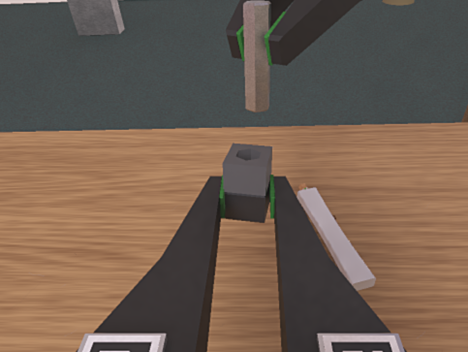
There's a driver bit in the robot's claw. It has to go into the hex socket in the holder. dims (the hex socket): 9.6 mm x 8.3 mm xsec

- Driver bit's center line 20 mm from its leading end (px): (257, 46)
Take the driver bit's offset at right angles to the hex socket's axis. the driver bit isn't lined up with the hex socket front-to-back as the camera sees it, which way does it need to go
forward, toward the camera
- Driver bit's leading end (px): (257, 108)
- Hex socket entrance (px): (248, 154)
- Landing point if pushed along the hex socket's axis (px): (257, 147)
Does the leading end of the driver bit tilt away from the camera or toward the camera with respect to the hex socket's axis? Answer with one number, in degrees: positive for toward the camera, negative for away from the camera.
-1
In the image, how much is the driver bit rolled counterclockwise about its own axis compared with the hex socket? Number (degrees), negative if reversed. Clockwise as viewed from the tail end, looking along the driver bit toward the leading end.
-1
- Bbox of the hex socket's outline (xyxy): [236, 148, 260, 160]
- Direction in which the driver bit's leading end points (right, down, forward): [0.01, 0.82, 0.57]
